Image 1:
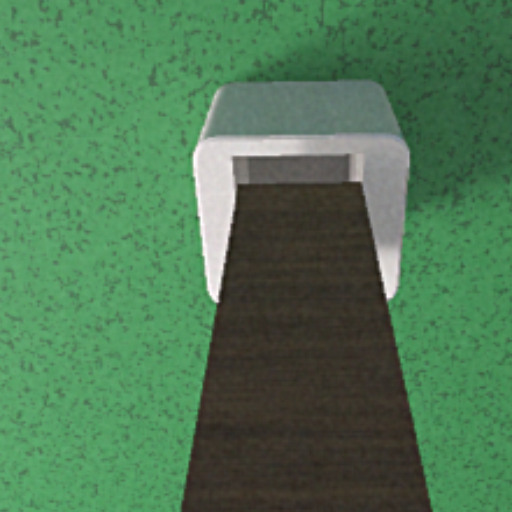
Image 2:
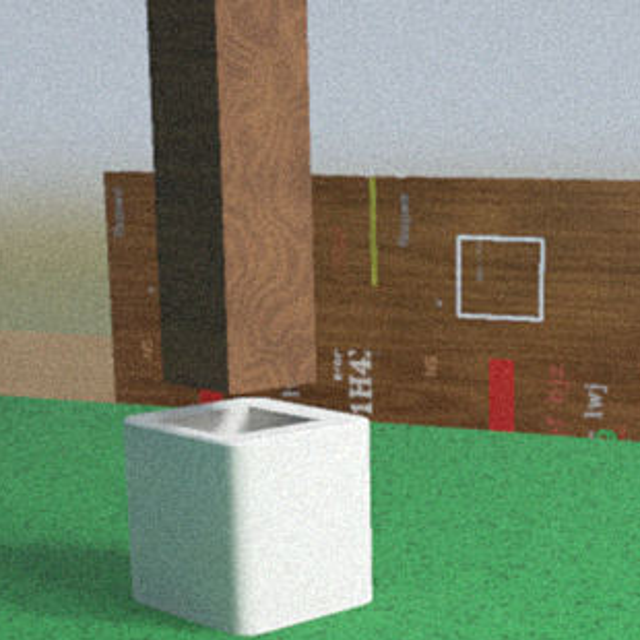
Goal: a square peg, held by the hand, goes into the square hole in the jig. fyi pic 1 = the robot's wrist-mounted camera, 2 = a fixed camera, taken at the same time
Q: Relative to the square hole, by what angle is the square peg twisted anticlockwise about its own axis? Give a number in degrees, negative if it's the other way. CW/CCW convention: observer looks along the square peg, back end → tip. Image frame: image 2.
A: 0

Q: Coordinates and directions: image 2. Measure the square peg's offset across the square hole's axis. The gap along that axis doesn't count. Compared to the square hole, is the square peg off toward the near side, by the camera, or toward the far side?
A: Toward the far side, 1.3 mm.

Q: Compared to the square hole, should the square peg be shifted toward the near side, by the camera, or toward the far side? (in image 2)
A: Toward the near side, 1.3 mm.

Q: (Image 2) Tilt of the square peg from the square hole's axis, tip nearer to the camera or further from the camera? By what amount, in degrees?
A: 0°
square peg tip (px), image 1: [300, 239]
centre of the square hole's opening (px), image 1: [299, 217]
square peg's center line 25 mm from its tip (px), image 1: [301, 281]
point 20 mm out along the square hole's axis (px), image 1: [299, 246]
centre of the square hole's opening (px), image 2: [237, 420]
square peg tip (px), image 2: [239, 382]
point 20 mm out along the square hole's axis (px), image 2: [235, 359]
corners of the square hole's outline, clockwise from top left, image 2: [152, 420], [248, 405], [322, 420], [226, 436]
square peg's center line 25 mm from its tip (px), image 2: [237, 305]
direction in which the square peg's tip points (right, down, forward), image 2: [-0.01, 0.97, 0.23]
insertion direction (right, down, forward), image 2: [0.00, 0.97, 0.23]
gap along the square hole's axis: 12.4 mm
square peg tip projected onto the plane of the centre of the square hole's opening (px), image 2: [241, 419]
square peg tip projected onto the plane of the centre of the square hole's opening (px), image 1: [300, 221]

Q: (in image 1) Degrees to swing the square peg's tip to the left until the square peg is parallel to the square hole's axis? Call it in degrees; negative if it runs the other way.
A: 0
